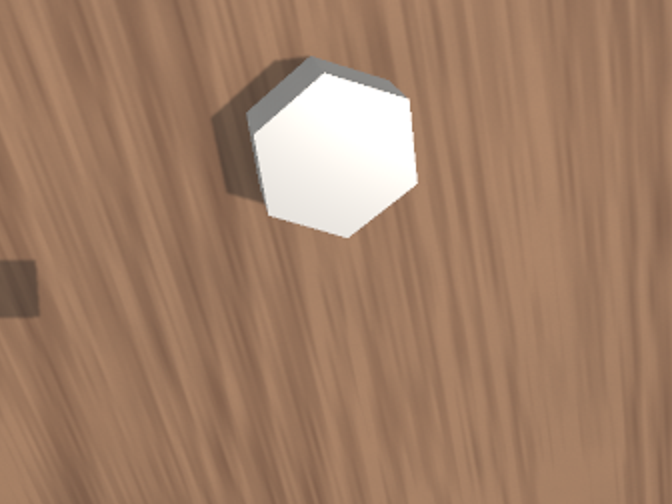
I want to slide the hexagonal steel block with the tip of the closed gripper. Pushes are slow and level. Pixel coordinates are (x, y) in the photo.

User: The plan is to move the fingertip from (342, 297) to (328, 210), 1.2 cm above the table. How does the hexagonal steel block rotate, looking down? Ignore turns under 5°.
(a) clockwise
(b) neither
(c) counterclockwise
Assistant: b
